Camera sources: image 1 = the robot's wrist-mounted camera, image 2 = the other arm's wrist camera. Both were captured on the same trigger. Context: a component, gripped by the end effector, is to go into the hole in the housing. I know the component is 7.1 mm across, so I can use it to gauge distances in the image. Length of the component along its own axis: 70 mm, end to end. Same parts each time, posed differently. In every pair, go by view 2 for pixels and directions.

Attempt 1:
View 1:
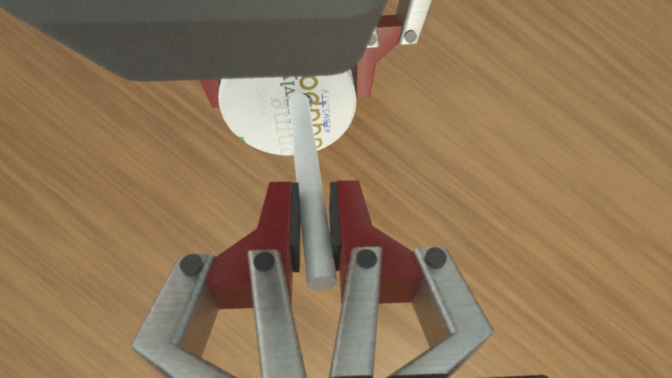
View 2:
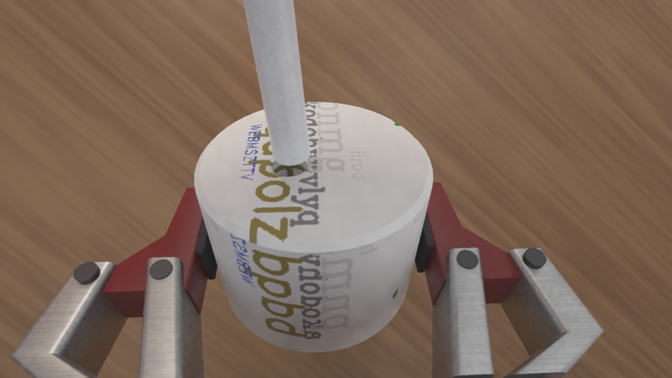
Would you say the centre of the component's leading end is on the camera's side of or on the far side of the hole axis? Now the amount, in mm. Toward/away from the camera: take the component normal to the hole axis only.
camera's side, 5 mm
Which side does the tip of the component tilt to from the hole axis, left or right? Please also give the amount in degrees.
right, 4°
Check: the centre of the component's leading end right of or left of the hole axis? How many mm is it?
right, 1 mm
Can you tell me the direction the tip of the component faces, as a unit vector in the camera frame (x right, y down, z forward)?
[0.05, 0.75, 0.66]
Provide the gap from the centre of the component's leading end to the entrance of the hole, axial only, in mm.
6 mm

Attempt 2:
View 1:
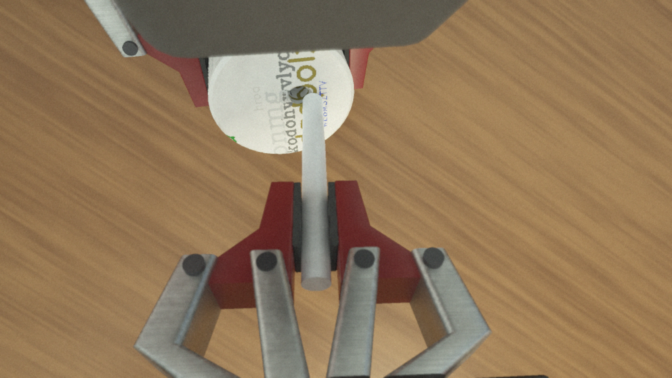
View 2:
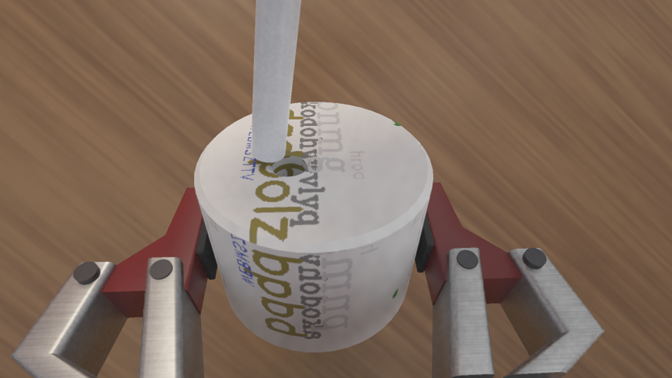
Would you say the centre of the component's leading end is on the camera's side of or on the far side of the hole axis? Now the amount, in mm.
far side, 2 mm
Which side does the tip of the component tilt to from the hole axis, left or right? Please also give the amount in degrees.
left, 9°
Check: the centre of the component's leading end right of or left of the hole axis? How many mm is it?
left, 4 mm
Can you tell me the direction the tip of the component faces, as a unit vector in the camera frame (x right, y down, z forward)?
[-0.17, 0.74, 0.65]
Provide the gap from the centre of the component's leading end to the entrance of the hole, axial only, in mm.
2 mm

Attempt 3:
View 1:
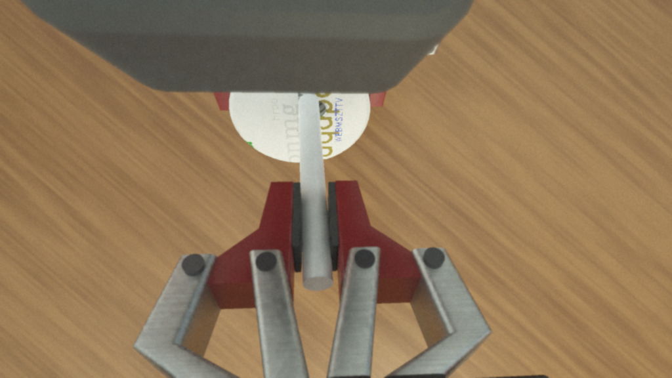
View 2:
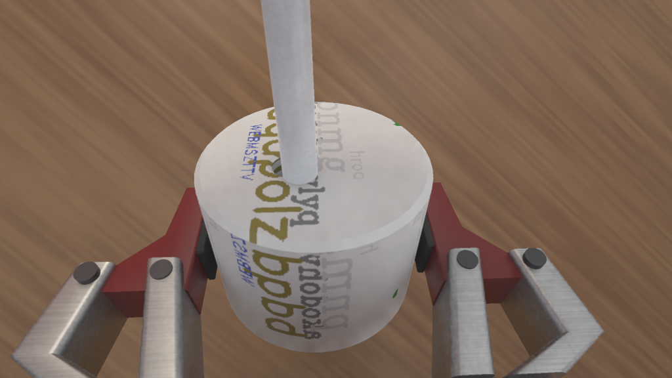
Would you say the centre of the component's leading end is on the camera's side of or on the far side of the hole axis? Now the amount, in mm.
camera's side, 4 mm
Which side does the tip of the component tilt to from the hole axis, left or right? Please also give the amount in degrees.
right, 1°
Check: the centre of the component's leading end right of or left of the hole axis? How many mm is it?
right, 2 mm
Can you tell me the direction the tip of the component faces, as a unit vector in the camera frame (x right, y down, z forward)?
[0.00, 0.75, 0.67]
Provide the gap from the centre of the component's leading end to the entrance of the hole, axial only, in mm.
1 mm

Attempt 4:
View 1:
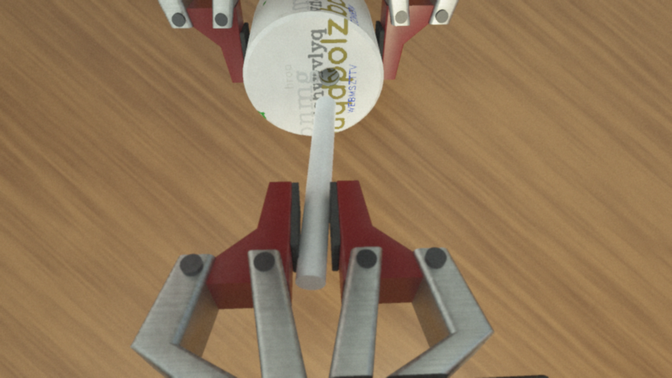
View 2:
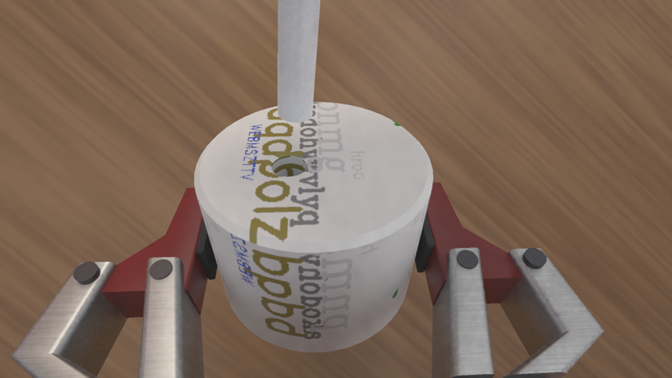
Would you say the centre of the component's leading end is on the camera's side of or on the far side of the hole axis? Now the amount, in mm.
far side, 5 mm
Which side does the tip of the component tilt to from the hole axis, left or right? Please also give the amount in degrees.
left, 5°
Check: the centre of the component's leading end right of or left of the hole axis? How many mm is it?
right, 2 mm
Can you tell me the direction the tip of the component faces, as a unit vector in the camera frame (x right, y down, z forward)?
[-0.10, 0.75, 0.66]
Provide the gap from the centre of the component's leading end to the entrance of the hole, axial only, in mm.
9 mm

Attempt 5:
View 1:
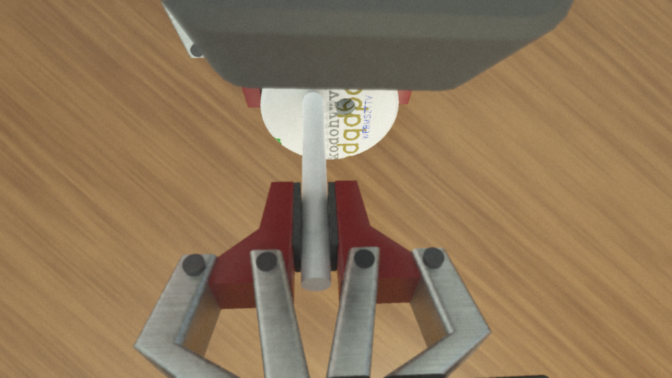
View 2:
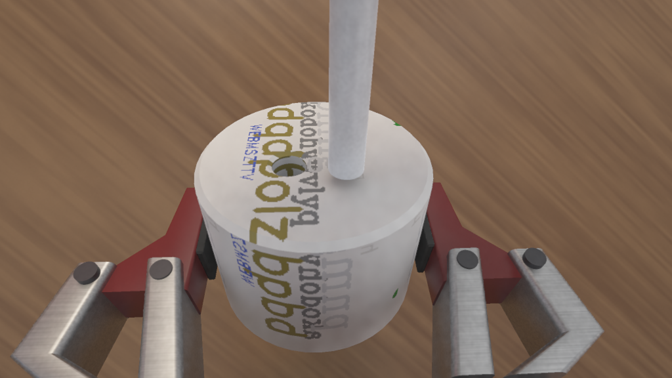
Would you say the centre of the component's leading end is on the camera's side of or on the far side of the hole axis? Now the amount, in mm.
camera's side, 6 mm
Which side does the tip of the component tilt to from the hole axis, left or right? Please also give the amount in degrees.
0°
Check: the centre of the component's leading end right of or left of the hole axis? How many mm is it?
right, 12 mm
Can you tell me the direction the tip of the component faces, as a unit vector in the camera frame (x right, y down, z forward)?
[-0.02, 0.75, 0.66]
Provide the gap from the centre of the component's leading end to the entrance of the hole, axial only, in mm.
3 mm
